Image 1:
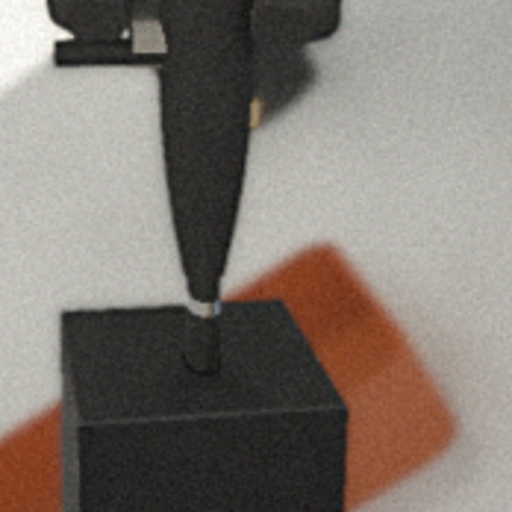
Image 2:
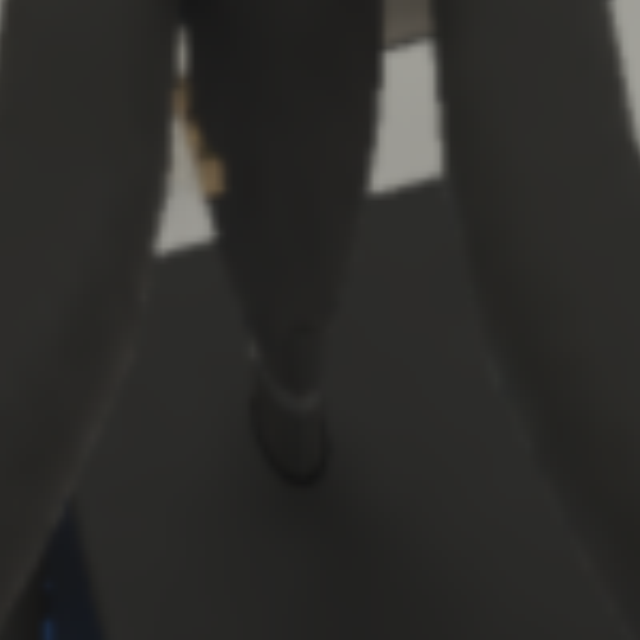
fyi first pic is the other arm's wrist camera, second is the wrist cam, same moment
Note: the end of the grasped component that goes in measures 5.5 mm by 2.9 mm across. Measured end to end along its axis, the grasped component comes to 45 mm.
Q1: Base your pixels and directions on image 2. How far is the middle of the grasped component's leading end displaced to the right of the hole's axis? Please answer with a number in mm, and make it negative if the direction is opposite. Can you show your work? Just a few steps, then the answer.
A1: Leading end at [288, 420], hole at [289, 424]
Gap along the axis ≈ 0.2 mm
Pushed straight in, it lands at [288, 422]
Its miss has a component of 0.8 px to the left
Scale that way ≈ 22.38 px/mm
Offset = 0.8 / 22.38 = 0.0 mm
So: 0.0
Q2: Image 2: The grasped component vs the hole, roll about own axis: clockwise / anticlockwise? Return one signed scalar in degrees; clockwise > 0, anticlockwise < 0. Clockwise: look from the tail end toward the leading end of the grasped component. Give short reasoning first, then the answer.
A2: Across its leading end, its midline runs from [257, 429] to [319, 411]
Matched to the hole, that would run from [257, 429] to [319, 411]
So it's rolled about 0°
So: 0
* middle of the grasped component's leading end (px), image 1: [202, 359]
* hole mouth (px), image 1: [202, 360]
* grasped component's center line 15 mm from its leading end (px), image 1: [204, 190]
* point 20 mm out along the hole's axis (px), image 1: [205, 132]
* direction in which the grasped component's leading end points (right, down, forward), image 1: [-0.01, 0.97, 0.26]
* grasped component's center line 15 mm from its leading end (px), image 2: [285, 211]
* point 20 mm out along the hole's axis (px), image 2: [285, 141]
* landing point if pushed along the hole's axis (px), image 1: [202, 361]
